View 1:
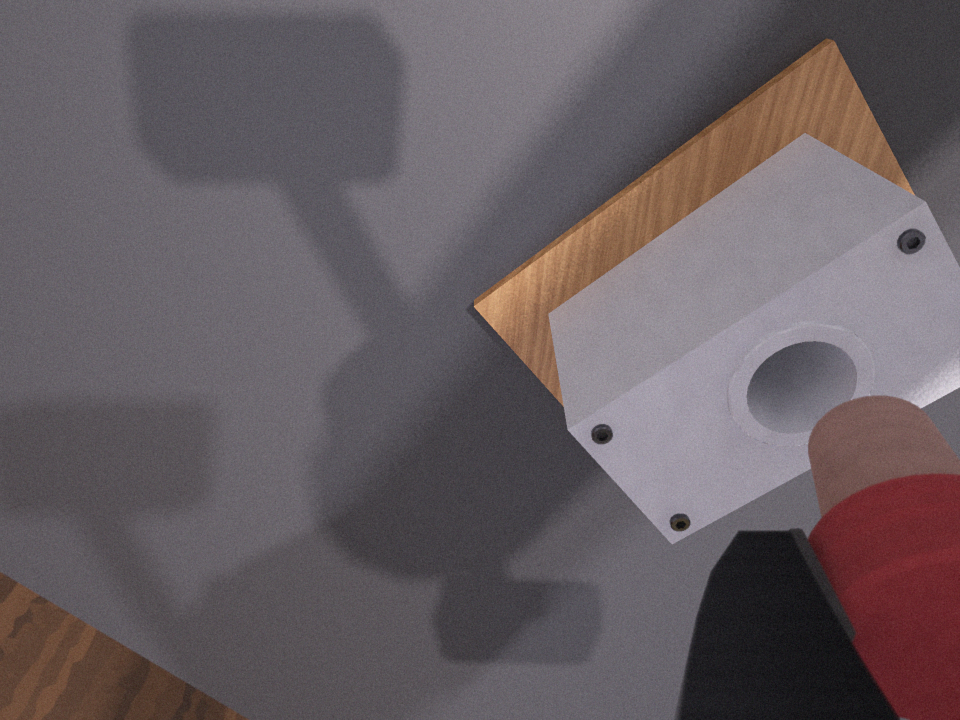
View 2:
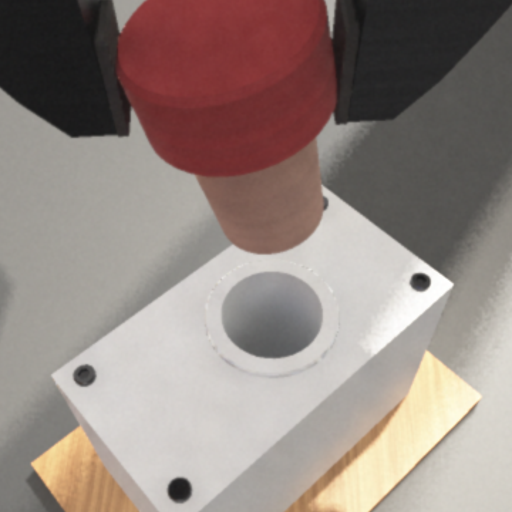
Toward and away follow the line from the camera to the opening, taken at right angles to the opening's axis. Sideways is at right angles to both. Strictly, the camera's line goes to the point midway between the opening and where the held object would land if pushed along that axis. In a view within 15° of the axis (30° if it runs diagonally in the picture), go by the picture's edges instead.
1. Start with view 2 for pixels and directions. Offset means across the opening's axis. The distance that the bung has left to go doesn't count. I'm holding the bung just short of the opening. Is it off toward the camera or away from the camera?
It's off away from the camera.
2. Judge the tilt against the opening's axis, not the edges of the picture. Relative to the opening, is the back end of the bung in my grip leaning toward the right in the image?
No
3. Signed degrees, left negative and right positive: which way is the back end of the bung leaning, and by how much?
-11°
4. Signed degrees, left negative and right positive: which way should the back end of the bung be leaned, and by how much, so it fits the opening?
+11°
